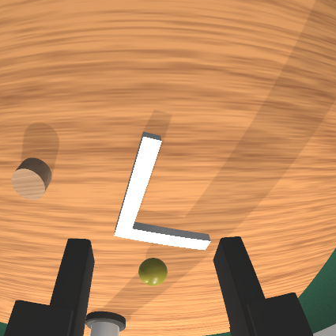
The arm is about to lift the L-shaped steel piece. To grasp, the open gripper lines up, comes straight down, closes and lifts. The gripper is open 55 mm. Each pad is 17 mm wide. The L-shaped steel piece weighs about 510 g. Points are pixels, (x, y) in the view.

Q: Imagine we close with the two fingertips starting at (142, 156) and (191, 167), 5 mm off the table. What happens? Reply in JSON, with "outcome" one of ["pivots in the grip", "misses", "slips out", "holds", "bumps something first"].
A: {"outcome": "bumps something first"}
